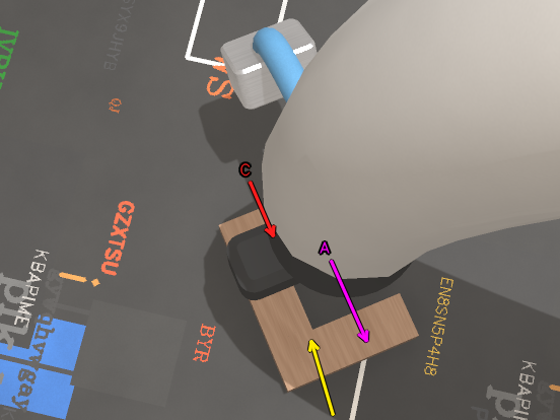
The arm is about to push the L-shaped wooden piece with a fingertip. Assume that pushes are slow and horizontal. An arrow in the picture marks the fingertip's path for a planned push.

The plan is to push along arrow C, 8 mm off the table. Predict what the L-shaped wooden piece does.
It slides along with almost no turn.
